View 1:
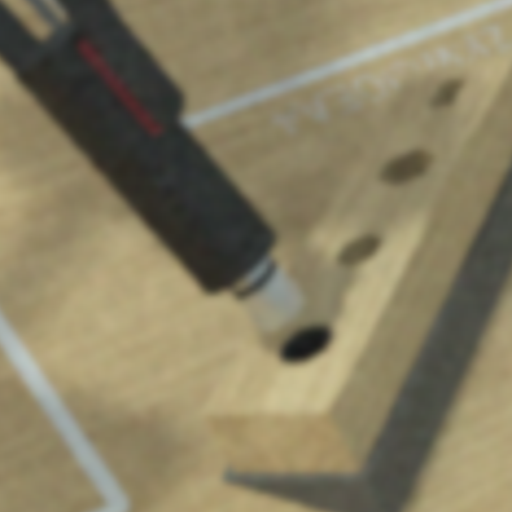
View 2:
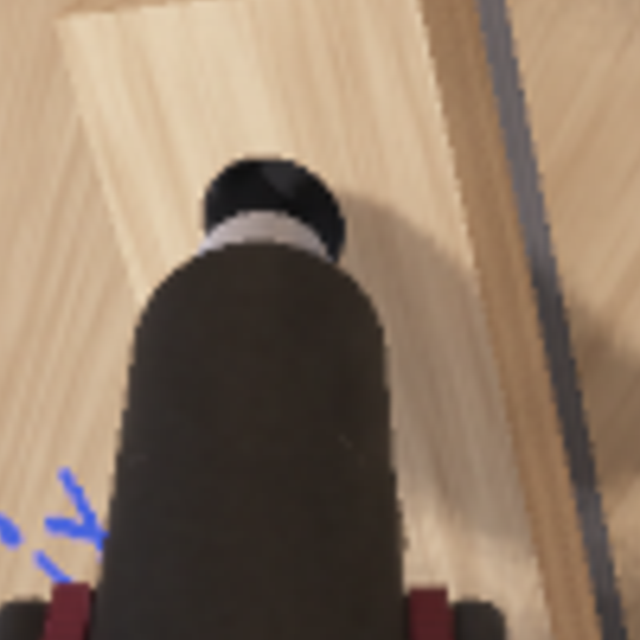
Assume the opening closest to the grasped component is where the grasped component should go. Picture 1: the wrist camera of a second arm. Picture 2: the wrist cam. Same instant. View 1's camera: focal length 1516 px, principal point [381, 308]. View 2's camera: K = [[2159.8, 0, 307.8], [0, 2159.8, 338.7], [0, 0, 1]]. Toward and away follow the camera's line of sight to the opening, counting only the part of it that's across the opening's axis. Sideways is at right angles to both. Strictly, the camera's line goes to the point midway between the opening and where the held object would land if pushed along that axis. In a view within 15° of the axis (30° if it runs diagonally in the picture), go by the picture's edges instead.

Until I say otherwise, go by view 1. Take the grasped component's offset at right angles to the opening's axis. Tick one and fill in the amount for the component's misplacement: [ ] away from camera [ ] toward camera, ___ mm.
Away from camera, 1.1 mm
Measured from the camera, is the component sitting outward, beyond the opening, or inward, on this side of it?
Outward
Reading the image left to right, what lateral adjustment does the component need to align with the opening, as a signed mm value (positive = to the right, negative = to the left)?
+1.0 mm
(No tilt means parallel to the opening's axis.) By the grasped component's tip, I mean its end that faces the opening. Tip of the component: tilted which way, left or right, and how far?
12° to the right
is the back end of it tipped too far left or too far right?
left
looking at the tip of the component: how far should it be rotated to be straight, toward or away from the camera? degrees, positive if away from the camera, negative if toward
+10°
